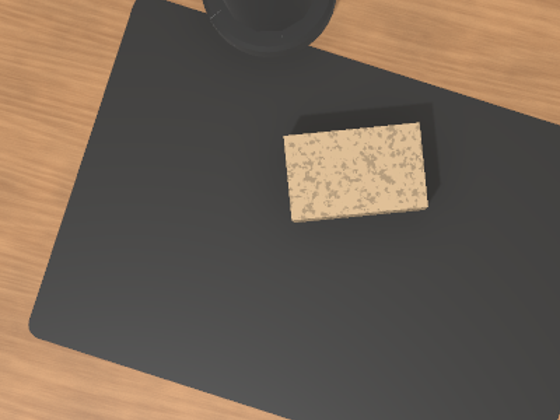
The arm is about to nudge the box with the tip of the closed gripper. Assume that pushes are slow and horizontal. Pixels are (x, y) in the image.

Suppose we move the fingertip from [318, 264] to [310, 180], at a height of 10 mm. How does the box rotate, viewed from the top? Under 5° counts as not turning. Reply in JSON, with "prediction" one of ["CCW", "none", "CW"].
{"prediction": "CW"}
